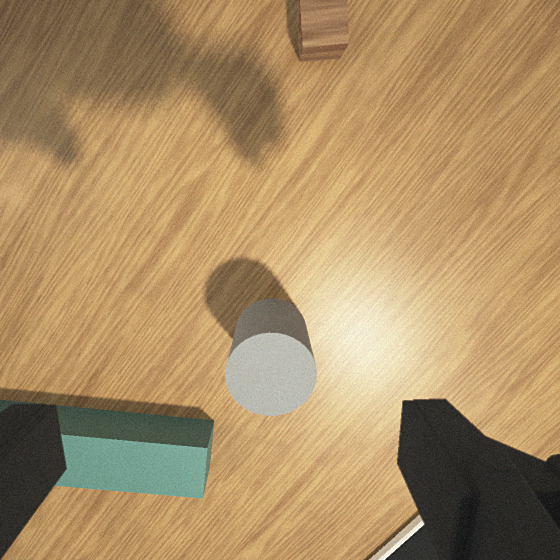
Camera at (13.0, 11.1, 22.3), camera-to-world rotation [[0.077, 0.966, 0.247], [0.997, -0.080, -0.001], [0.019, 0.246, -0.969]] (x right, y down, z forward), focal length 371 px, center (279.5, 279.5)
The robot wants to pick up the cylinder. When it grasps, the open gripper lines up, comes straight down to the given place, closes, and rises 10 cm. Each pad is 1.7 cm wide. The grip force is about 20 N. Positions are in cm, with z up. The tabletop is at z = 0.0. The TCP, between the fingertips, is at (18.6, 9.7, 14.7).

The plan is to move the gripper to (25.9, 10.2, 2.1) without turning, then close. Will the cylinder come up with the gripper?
No.

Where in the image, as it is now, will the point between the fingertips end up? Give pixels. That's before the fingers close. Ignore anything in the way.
(274, 403)

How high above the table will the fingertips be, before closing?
2.1 cm
